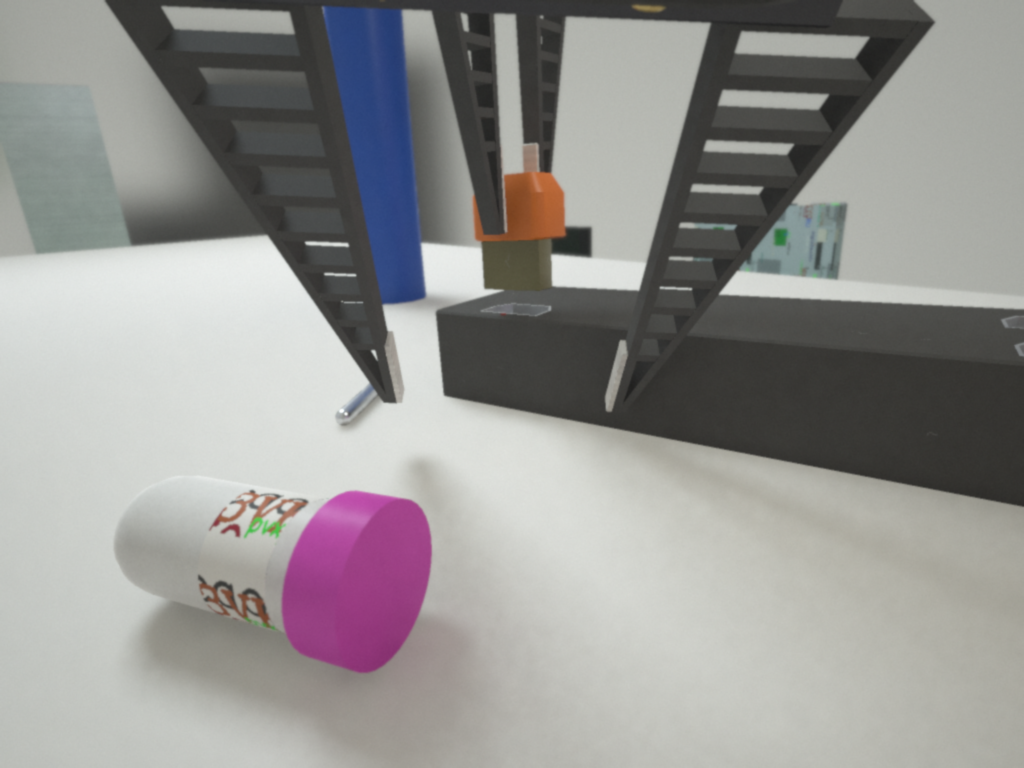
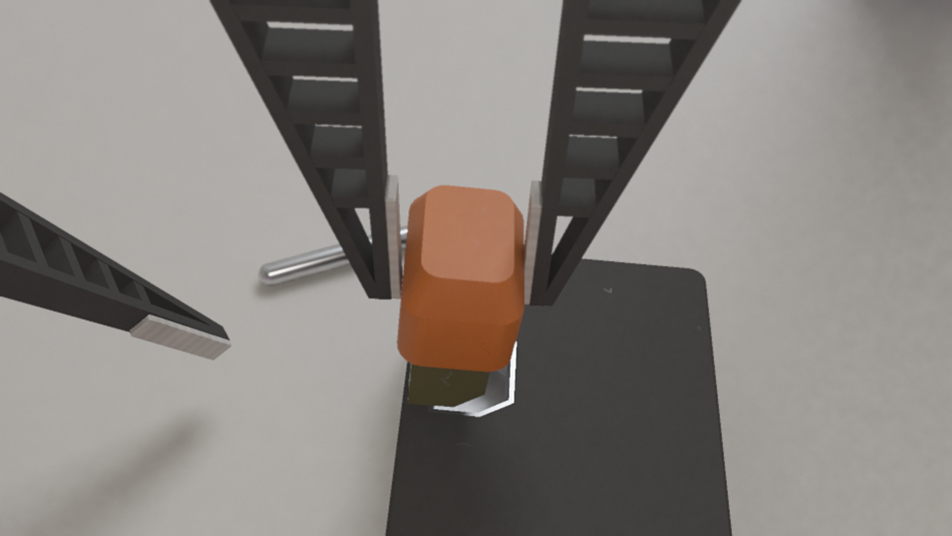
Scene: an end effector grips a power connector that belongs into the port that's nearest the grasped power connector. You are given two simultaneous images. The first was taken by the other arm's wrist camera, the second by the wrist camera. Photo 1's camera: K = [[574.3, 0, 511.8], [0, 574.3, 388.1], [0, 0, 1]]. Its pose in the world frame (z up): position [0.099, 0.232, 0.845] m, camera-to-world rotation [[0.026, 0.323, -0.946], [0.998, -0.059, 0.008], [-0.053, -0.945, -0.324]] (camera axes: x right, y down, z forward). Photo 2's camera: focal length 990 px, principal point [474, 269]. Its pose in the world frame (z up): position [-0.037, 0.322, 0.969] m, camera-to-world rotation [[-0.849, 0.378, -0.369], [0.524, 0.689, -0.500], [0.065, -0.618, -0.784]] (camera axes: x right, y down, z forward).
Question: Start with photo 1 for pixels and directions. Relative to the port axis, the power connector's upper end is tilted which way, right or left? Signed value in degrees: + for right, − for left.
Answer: 0.4
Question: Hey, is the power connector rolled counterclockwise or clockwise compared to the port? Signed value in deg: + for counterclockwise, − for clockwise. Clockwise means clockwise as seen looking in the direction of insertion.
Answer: 2.1
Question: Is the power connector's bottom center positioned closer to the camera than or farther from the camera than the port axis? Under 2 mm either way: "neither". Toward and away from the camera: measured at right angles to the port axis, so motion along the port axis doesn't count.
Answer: Closer
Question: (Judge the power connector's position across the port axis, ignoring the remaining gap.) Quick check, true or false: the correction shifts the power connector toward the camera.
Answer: False
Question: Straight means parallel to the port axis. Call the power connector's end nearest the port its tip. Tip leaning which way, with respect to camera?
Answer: Toward the camera.
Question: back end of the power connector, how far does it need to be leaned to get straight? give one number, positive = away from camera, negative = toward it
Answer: -2.9°
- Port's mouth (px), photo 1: [519, 309]
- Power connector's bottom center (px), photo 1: [522, 287]
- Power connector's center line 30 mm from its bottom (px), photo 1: [518, 193]
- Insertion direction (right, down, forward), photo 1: [0.05, 0.94, 0.32]
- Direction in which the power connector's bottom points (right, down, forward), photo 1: [0.05, 0.96, 0.28]
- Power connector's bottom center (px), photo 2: [448, 357]
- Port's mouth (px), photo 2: [474, 363]
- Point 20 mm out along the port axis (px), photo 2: [481, 302]
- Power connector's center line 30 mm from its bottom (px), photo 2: [465, 254]
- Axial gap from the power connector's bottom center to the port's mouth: 8.5 mm
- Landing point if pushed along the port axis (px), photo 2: [446, 381]
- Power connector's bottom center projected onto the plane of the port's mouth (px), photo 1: [523, 312]
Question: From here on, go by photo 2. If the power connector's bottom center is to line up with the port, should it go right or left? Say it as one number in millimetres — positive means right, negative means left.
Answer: 5.1
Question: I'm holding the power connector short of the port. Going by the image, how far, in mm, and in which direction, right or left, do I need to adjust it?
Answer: 5.1 mm, right
